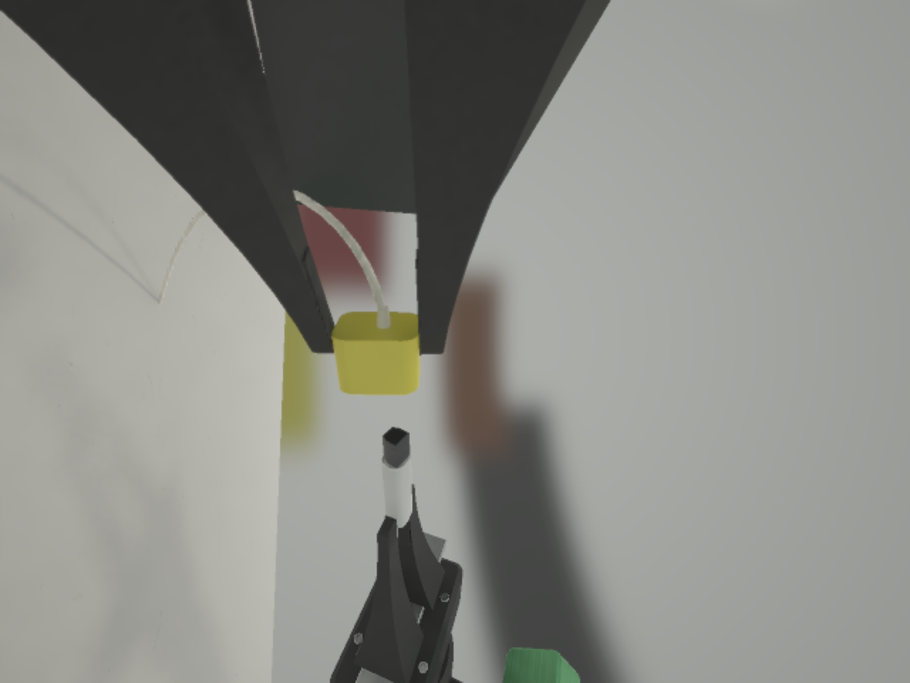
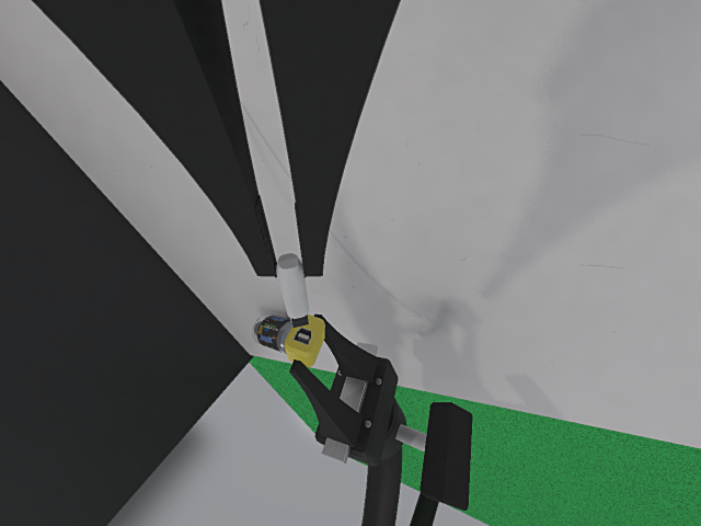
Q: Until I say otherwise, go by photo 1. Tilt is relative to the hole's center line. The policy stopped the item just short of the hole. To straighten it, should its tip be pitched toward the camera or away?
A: Its tip should be pitched away from the camera.

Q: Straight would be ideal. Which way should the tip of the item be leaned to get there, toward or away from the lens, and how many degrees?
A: Away from the lens, 2°

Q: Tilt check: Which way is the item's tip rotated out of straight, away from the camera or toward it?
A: The tip is rotated 2° toward the camera.

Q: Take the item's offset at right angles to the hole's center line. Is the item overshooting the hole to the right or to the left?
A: right

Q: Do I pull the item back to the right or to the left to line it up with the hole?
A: left
